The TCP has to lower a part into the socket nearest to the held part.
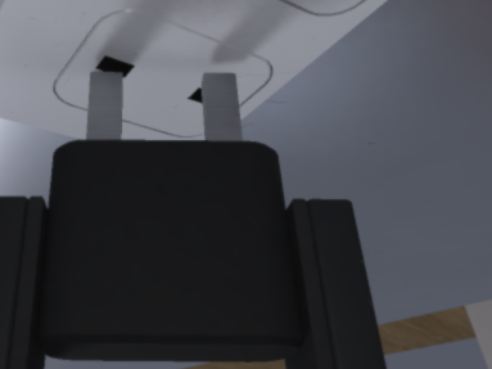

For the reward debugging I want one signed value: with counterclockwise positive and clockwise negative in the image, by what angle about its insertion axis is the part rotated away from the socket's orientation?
29°
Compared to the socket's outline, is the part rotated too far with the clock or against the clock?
against
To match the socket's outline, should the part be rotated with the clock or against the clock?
with
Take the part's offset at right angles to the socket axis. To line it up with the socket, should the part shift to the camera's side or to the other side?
the other side
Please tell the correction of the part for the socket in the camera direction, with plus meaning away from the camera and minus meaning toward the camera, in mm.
+4.4 mm
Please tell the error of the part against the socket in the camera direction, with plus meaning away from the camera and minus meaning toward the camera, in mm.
-4.4 mm
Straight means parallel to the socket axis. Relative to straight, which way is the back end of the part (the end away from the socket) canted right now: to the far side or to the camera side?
Far side
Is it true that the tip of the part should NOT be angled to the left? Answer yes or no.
no
